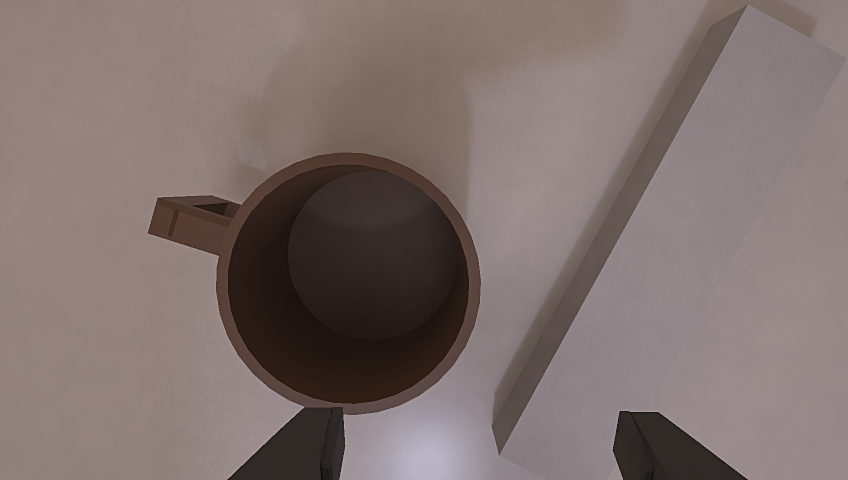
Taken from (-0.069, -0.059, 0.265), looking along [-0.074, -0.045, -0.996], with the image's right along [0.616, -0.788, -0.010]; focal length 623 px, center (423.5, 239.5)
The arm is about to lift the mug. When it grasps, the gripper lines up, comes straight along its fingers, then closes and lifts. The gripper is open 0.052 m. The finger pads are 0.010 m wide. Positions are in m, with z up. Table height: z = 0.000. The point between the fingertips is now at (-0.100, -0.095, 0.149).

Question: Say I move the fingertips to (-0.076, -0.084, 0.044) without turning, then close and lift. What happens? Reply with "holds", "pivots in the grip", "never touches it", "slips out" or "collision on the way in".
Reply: holds

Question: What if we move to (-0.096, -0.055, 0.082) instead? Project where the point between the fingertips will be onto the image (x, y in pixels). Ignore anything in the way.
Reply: (364, 247)

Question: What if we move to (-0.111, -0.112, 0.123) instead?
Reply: (500, 463)

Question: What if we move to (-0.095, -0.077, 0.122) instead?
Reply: (422, 320)
